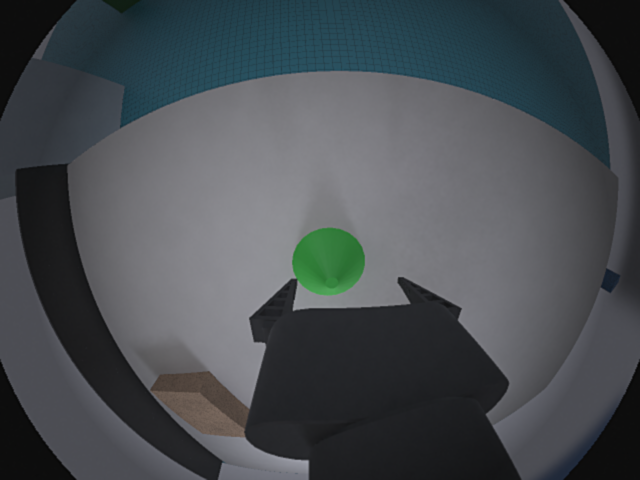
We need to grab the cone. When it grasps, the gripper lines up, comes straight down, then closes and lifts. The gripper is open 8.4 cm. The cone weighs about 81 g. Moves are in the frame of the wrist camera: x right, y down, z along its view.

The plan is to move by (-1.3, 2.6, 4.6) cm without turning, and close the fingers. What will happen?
The fingers miss it, and close on air.

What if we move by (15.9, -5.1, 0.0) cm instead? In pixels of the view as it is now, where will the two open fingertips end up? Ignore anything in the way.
(467, 221) and (515, 224)

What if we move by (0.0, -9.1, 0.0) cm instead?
(297, 170) and (395, 173)

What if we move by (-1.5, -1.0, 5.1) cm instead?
(288, 262) and (367, 262)

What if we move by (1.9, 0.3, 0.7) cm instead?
(320, 283) and (413, 281)

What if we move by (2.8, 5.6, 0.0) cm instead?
(330, 343) and (419, 336)

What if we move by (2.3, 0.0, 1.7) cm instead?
(325, 277) and (413, 275)

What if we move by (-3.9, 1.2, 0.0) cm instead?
(251, 294) and (352, 295)

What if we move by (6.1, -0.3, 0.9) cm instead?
(369, 275) and (450, 271)
